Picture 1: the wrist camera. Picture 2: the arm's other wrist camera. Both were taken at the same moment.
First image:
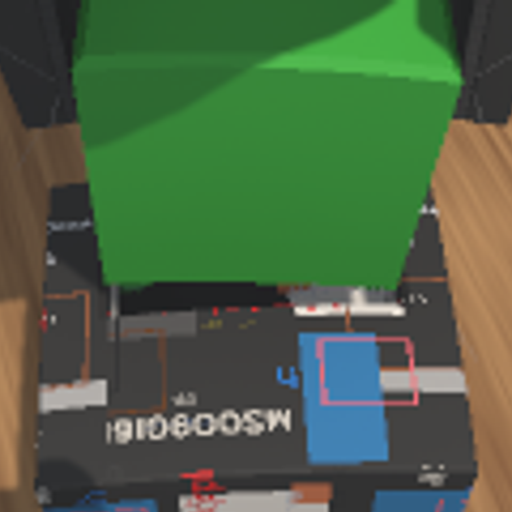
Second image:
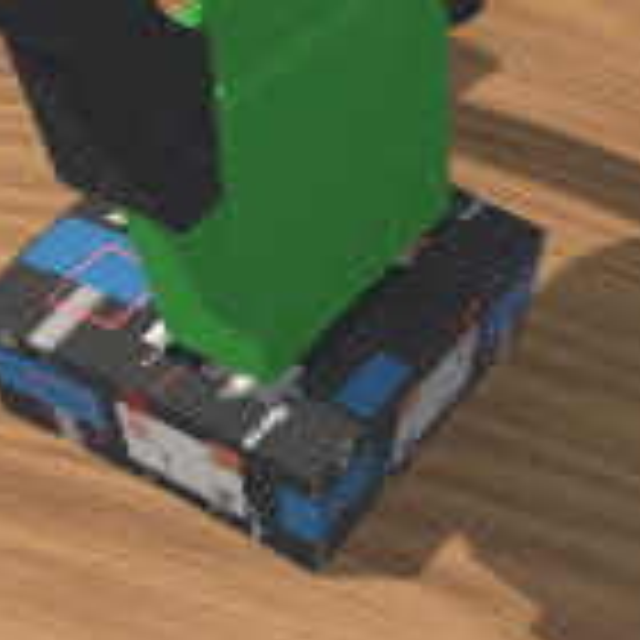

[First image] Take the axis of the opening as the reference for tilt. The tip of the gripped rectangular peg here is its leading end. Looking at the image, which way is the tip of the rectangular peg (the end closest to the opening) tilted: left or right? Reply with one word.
left
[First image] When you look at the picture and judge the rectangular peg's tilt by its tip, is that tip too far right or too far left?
The tip is too far left.
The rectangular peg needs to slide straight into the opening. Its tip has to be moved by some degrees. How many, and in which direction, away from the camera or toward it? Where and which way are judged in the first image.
5 degrees, toward the camera.
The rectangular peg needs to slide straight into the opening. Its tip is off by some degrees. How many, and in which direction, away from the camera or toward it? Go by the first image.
5 degrees, away from the camera.
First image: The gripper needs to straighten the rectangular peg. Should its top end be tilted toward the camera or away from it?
away
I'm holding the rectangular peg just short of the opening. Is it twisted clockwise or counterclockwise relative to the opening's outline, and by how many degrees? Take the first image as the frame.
Clockwise, 2 degrees.
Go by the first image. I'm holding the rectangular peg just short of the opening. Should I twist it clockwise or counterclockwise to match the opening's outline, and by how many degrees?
Counterclockwise, 2 degrees.
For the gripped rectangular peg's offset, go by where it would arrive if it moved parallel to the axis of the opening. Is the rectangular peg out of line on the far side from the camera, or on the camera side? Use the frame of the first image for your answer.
On the far side from the camera, 1.3 mm.
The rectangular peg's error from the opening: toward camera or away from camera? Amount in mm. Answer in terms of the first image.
Away from camera, 1.3 mm.
